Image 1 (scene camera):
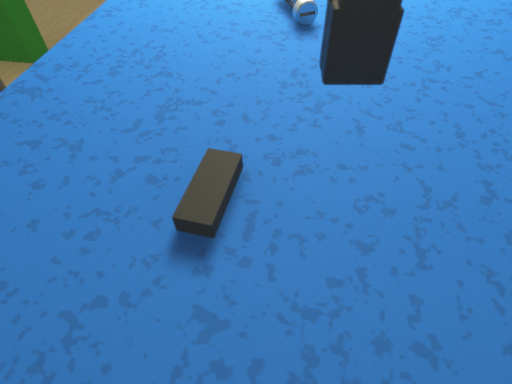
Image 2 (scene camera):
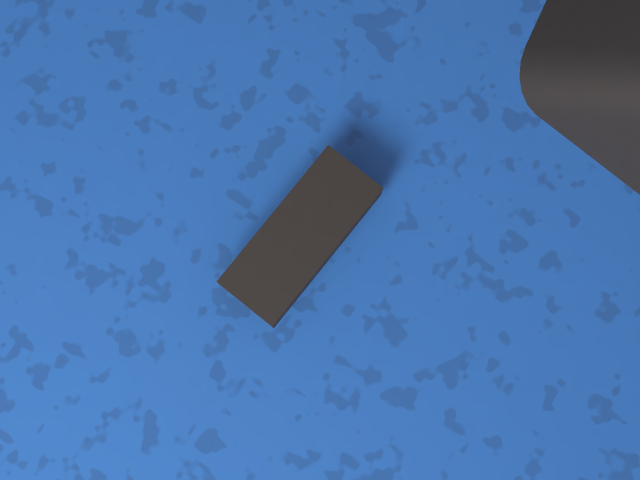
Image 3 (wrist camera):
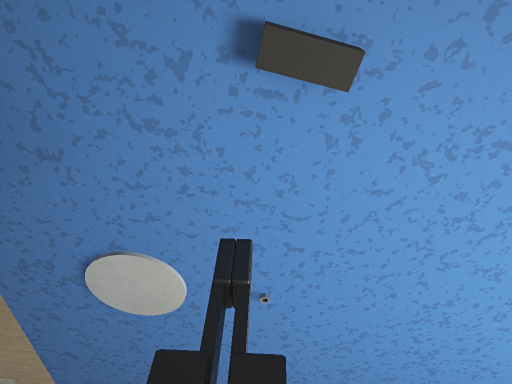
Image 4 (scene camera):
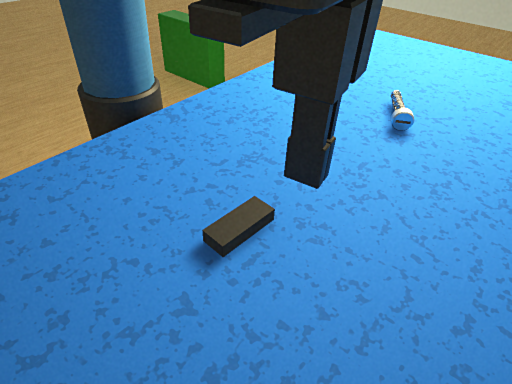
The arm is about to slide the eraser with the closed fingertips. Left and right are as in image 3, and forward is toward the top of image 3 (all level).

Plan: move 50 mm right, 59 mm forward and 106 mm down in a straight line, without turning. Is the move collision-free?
No
